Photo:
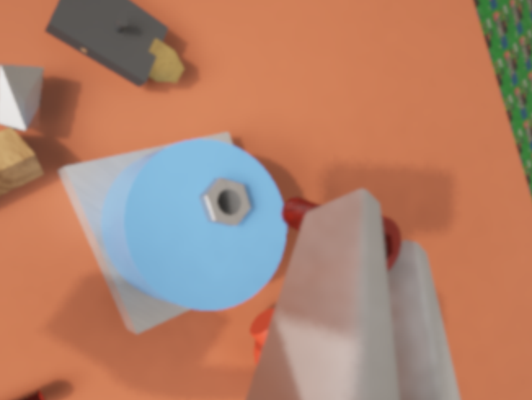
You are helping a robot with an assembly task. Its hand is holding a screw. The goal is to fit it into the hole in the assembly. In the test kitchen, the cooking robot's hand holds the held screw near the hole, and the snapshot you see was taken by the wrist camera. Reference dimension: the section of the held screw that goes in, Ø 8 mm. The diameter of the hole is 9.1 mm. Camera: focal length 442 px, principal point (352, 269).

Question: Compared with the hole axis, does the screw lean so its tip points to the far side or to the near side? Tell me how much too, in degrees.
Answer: Hard to tell from this view: somewhere between 17° to the near side and 16° to the far side. I'd look again from closer, or from another side.

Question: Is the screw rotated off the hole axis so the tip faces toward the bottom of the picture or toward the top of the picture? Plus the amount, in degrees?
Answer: Unclear from this view: probably between 23° up and 8° down. I'd look again from closer, or from another side.

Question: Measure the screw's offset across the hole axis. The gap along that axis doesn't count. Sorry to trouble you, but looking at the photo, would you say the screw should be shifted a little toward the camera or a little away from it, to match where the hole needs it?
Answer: away

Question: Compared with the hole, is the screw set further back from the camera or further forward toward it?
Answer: Further forward

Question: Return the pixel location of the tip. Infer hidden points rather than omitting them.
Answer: (294, 212)

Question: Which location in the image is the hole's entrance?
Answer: (229, 202)

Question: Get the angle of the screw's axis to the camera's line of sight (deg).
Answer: 30

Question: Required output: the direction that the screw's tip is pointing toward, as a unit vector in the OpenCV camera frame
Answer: [-0.57, -0.30, 0.77]

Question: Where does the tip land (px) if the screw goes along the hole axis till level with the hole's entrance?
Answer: (204, 217)
